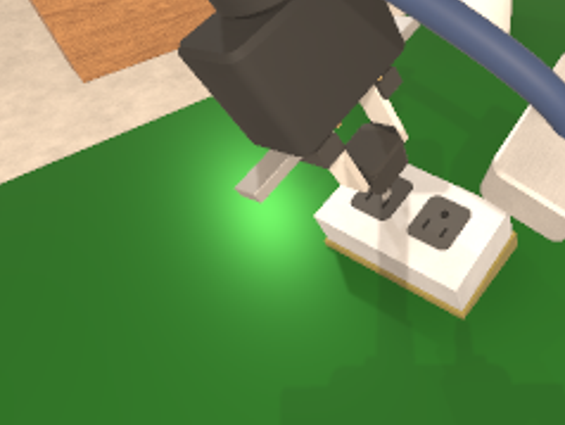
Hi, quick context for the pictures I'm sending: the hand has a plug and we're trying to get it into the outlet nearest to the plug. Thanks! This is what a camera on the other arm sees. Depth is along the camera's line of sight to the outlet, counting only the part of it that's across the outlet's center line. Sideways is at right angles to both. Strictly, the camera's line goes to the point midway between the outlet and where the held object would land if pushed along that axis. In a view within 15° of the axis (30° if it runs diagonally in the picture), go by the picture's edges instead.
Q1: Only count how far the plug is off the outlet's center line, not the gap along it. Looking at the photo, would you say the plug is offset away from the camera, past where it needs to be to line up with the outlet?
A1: No

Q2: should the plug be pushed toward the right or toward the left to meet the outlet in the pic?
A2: toward the left
